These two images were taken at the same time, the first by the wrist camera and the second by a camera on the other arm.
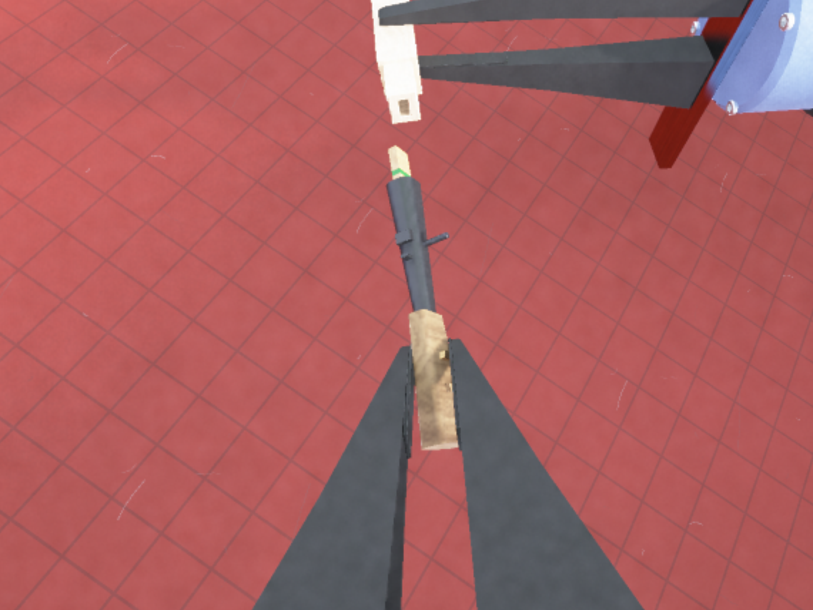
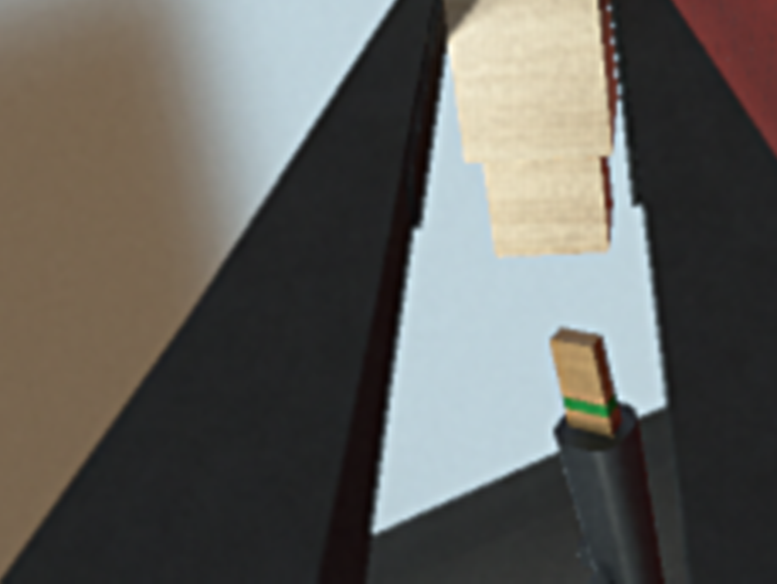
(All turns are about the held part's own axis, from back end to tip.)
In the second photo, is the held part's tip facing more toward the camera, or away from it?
Toward

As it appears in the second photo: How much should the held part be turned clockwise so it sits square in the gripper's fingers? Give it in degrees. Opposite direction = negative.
-26
